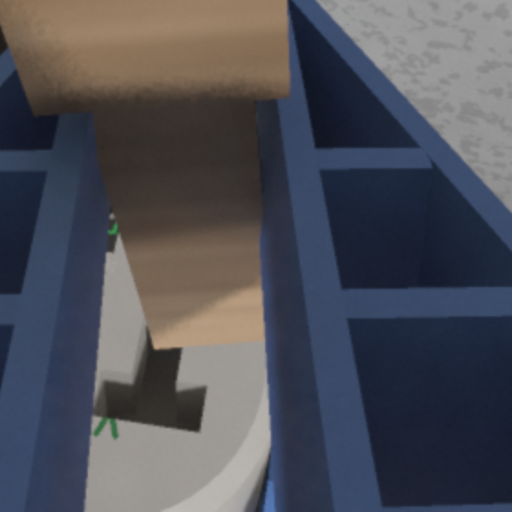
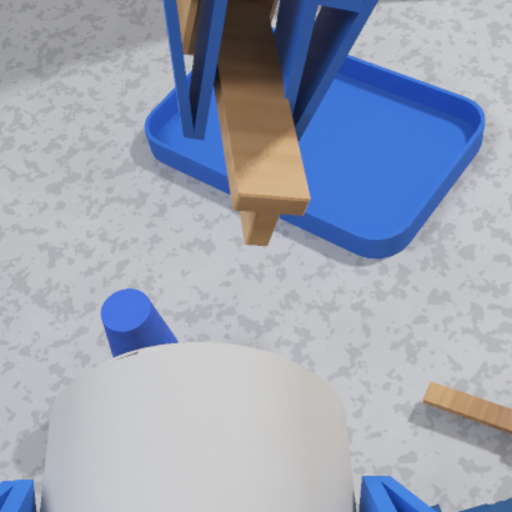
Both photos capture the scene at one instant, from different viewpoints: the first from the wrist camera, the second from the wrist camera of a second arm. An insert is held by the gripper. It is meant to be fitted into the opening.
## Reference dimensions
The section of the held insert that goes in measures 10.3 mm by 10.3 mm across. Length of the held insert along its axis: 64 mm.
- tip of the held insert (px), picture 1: (212, 286)
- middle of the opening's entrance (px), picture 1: (156, 367)
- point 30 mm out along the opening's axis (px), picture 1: (152, 260)
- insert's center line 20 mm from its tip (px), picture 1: (195, 186)
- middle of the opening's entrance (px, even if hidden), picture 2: (229, 410)
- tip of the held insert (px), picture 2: (265, 223)
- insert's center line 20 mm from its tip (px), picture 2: (247, 125)
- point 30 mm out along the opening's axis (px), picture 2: (224, 226)
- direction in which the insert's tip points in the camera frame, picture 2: [0.13, 0.85, -0.50]
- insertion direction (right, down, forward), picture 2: [0.04, 0.86, -0.52]
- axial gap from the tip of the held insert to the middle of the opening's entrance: 29 mm
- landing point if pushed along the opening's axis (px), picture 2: (276, 405)
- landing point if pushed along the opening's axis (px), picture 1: (206, 388)
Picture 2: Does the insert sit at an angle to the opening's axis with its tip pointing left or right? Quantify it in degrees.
5° right
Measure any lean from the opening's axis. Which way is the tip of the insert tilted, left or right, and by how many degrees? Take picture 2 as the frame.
Right, 5 degrees
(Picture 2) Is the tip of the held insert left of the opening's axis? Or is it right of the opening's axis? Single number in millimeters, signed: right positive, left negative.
6
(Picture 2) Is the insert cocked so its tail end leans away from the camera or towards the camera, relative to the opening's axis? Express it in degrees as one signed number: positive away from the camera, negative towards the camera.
-1
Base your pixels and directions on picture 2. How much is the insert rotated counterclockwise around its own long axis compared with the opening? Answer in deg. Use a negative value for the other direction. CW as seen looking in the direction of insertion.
11
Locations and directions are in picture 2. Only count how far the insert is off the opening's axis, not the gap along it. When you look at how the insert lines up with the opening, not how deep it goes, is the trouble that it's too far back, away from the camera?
No
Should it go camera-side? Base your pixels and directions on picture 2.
No.
